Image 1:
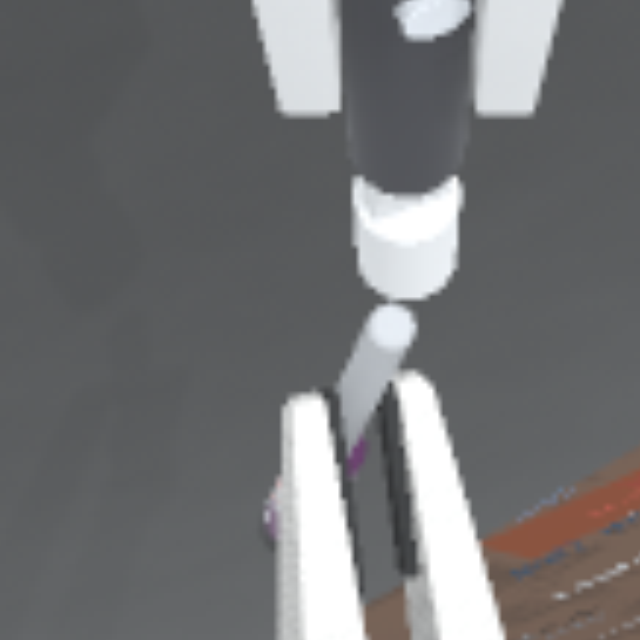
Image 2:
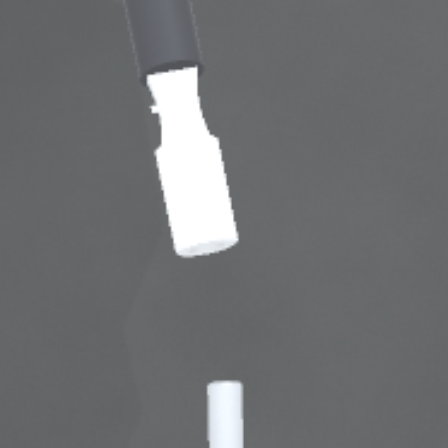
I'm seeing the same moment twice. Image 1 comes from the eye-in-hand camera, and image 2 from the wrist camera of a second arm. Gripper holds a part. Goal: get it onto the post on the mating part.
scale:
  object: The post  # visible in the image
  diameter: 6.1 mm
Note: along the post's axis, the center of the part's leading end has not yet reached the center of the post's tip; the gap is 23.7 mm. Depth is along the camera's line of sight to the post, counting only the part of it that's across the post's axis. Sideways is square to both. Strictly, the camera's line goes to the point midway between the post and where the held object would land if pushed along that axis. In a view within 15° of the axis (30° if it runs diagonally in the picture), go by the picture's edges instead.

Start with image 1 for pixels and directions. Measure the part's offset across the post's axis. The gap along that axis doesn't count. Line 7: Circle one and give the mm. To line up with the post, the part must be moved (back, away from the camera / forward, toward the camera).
Back, away from the camera, 1 mm

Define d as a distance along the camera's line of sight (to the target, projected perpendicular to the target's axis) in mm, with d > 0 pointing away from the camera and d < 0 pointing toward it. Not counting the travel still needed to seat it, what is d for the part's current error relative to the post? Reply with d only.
-1

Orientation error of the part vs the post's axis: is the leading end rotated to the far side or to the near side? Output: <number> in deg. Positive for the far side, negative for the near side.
+5

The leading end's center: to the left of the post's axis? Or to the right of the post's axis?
left

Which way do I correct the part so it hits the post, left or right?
right

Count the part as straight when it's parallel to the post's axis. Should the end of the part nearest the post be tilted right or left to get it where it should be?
left
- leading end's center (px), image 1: (406, 254)
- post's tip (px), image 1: (392, 324)
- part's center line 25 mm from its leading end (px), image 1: (406, 166)
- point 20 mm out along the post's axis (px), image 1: (422, 266)
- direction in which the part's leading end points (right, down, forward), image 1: [0.00, 0.36, 0.93]
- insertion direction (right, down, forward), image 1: [-0.18, 0.37, 0.91]
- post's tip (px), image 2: (224, 382)
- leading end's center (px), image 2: (207, 247)
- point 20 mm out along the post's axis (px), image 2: (221, 268)
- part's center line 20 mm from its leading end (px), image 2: (184, 135)
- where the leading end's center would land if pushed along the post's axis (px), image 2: (210, 382)
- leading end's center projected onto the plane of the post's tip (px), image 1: (373, 325)
